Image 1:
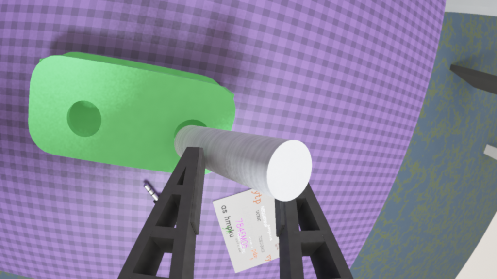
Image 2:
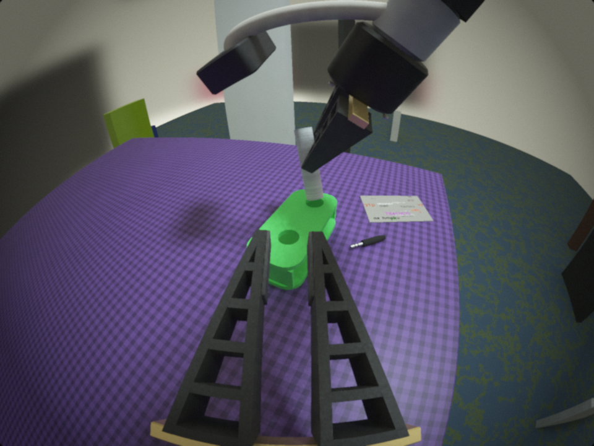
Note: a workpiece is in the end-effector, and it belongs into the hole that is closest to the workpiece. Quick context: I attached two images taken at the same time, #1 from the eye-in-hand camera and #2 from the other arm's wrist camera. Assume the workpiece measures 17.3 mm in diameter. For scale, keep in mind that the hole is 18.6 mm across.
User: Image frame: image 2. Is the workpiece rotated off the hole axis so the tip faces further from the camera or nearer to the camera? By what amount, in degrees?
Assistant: Nearer, 20 deg

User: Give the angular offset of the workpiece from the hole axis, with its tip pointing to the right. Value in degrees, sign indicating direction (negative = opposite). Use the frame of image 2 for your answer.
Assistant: 10

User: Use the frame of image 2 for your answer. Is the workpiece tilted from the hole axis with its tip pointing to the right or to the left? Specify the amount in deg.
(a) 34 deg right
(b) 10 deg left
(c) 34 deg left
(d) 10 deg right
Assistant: d

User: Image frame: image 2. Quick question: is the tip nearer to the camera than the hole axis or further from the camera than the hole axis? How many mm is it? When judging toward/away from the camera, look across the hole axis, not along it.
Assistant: Nearer, 1.4 mm

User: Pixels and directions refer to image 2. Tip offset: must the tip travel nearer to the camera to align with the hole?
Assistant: No
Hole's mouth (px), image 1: (191, 136)
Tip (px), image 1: (190, 142)
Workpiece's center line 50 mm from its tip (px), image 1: (250, 160)
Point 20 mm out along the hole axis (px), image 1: (197, 152)
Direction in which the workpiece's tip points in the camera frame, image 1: [-0.58, -0.10, 0.81]
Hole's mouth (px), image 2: (314, 202)
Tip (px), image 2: (315, 197)
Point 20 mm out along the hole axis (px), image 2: (314, 185)
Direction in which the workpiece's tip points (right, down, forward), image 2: [0.18, 0.92, 0.33]
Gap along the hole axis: 6.3 mm
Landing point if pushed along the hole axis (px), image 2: (315, 203)
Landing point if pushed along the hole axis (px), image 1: (189, 138)
